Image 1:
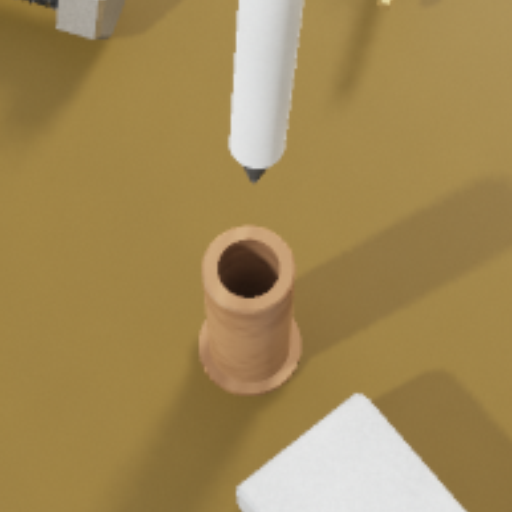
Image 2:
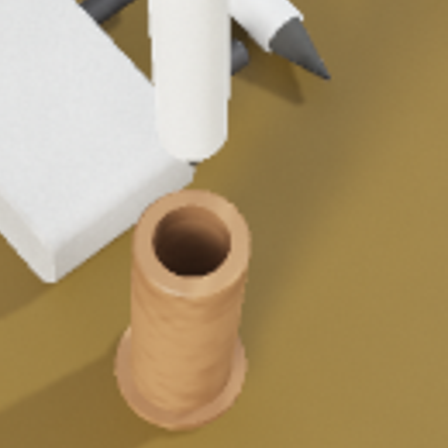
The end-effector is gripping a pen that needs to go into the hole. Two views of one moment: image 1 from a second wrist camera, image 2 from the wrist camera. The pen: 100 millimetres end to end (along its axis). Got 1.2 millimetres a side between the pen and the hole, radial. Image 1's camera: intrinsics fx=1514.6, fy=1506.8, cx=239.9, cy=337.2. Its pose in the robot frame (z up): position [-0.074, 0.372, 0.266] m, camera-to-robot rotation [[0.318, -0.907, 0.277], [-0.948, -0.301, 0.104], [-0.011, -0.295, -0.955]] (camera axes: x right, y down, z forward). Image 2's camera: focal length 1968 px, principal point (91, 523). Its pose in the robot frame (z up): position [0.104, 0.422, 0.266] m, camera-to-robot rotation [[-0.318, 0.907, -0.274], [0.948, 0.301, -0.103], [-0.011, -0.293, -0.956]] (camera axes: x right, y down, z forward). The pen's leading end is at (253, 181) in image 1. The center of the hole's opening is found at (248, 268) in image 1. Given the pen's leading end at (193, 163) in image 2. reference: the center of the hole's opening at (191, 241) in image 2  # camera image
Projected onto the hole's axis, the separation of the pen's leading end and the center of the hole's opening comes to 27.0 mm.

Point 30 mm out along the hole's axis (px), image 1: (247, 194)
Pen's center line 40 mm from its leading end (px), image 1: (269, 13)
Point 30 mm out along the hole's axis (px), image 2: (202, 123)
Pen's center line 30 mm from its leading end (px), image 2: (190, 47)
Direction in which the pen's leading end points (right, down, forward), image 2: [0.06, 0.19, 0.98]
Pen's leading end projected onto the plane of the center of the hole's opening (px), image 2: (185, 265)
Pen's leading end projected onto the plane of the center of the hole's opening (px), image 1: (254, 249)
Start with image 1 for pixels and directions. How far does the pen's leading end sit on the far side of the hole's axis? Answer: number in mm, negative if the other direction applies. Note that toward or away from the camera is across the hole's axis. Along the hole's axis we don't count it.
3.3
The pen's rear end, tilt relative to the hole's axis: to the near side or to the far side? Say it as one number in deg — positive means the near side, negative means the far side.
-6
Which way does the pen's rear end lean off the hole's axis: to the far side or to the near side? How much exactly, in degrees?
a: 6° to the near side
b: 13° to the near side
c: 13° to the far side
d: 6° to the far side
d
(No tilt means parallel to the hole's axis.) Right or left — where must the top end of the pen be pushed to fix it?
It must be pushed to the left.
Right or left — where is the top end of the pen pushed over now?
It is pushed over to the right.
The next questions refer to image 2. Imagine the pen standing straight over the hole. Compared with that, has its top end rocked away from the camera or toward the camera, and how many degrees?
Toward the camera, 6 degrees.
